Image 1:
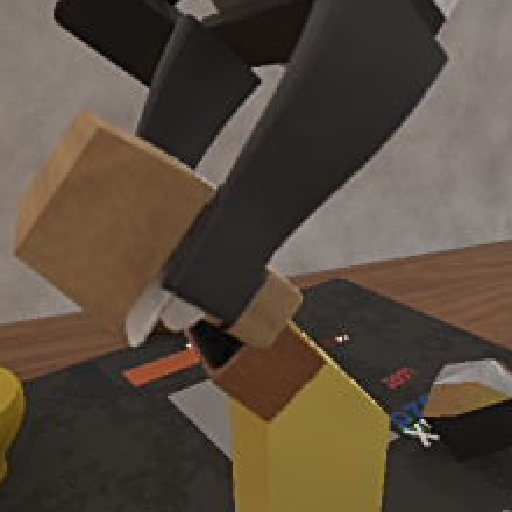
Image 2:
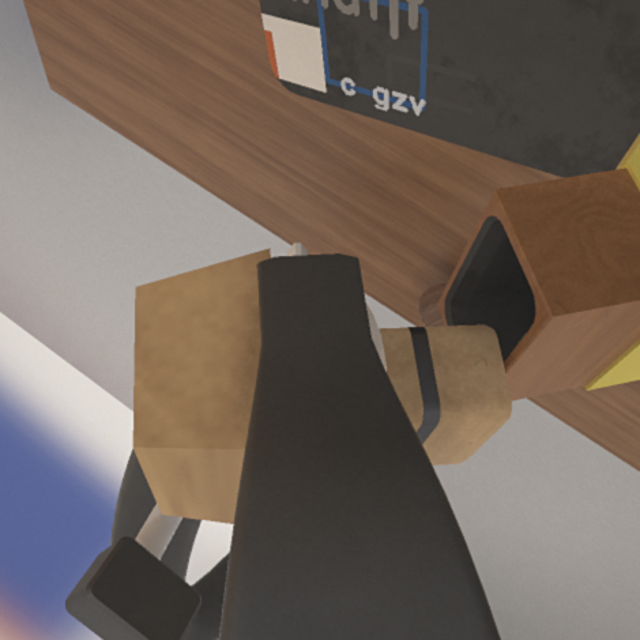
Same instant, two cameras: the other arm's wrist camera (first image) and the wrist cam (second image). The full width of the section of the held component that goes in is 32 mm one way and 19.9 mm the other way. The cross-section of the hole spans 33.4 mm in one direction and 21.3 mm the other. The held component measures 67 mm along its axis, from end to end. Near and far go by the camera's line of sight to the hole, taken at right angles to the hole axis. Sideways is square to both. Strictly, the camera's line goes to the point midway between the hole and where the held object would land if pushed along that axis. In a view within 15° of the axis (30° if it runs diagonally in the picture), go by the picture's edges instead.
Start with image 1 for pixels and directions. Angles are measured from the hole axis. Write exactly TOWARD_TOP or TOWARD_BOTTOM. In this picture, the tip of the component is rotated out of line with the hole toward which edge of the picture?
TOWARD_TOP
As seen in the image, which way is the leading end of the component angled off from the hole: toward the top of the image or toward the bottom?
top
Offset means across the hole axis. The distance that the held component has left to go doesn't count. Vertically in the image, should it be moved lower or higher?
Lower
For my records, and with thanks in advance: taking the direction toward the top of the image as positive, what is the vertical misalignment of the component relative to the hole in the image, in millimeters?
+12.3 mm
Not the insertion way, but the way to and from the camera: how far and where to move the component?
14.2 mm farther from the camera
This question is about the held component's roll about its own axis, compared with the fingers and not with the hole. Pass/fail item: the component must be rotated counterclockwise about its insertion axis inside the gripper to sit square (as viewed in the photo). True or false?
True
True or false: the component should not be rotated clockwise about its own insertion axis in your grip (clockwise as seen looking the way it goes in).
True
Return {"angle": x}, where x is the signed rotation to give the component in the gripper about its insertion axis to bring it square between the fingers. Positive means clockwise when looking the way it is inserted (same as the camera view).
{"angle": -9}
